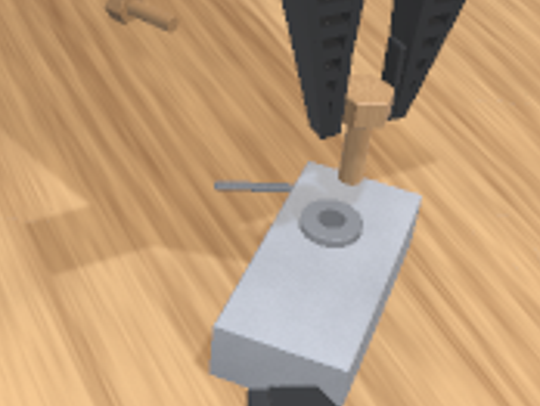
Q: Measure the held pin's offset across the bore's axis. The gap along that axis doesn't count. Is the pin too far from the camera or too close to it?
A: Too close to the camera, by 4.1 mm.
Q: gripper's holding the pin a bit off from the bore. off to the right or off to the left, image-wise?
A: to the right
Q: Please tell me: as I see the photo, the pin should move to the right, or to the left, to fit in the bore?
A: To the left
